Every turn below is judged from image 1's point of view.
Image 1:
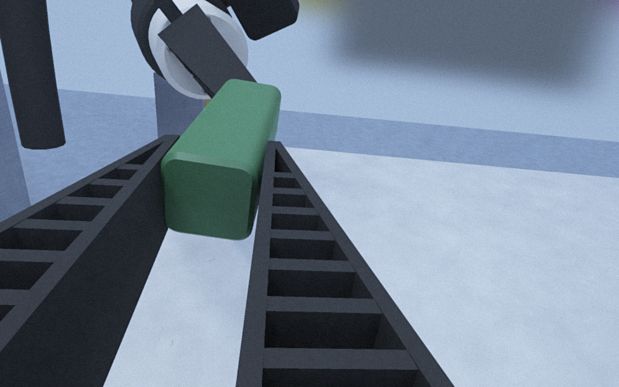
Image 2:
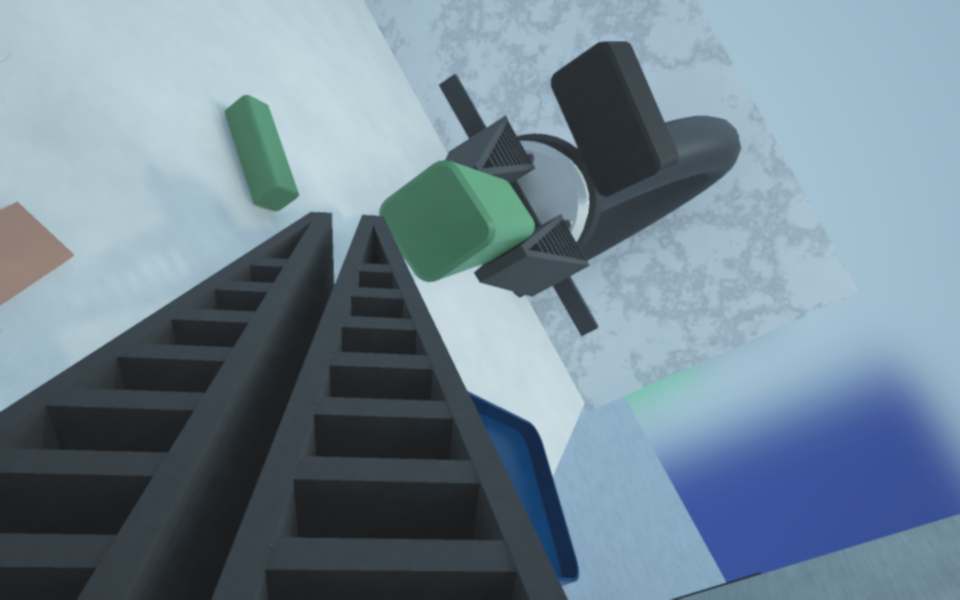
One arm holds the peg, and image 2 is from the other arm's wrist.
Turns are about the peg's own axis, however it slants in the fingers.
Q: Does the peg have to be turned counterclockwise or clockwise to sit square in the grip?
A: Counterclockwise
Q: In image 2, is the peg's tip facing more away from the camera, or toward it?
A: Toward
